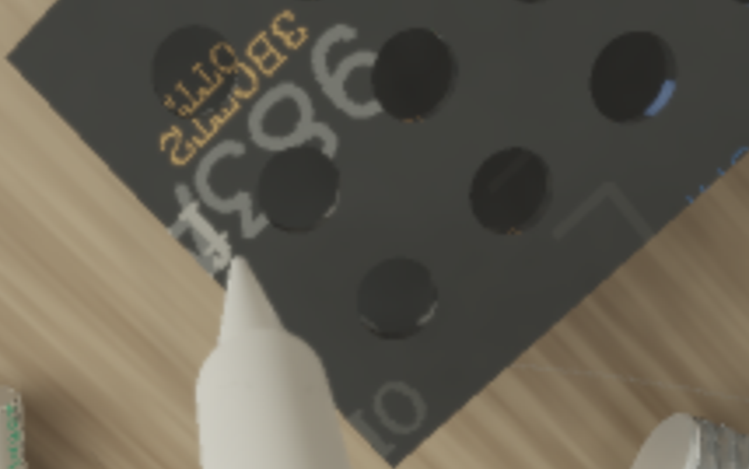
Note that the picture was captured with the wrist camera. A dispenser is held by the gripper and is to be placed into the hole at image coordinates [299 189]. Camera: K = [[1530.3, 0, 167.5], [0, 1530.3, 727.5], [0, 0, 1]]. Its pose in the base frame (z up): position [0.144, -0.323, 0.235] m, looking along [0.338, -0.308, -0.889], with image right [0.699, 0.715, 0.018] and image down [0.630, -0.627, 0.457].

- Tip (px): [238, 265]
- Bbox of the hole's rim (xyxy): [257, 145, 341, 233]
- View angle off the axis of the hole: 9.7°
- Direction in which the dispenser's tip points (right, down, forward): [-0.02, -0.55, 0.83]
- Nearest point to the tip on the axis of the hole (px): [307, 203]
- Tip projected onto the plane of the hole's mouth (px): [233, 249]

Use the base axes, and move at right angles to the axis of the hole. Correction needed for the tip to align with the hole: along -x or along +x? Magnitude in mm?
+x, 0.5 mm

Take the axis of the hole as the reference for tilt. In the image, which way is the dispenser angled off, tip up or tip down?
Tip up

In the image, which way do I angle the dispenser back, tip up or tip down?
Tip down

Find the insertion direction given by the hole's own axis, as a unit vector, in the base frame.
[0.00, 0.00, -1.00]

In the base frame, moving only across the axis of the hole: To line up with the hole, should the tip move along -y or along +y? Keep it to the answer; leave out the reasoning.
+y

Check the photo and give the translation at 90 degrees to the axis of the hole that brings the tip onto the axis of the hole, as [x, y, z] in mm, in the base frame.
[0.5, 10.3, 0.0]

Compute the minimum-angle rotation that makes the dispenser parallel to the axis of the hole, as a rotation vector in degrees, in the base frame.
[-5, -5, 0]

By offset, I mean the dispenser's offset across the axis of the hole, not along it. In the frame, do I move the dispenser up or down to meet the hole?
up

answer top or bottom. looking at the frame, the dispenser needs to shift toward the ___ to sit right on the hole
top
